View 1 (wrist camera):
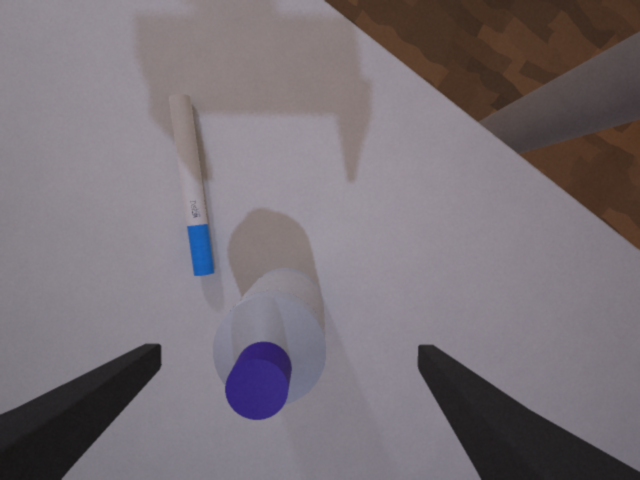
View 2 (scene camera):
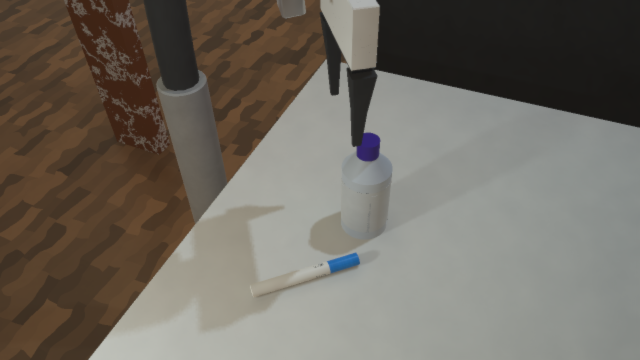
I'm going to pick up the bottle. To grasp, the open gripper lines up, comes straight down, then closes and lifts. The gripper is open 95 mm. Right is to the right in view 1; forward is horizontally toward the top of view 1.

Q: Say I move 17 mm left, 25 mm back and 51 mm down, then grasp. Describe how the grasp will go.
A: It's held firmly, and lifts cleanly.

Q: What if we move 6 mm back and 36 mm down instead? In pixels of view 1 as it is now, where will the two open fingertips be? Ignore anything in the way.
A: (193, 339) and (397, 340)

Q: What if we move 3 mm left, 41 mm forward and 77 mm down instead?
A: (210, 233) and (378, 234)

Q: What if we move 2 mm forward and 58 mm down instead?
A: (207, 309) and (388, 310)

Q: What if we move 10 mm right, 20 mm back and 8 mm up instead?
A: (182, 418) and (449, 419)

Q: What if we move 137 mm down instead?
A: (239, 283) and (368, 284)

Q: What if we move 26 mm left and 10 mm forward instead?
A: (89, 330) and (347, 331)

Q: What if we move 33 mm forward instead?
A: (158, 266) and (419, 267)

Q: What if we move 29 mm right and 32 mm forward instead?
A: (239, 269) and (499, 271)
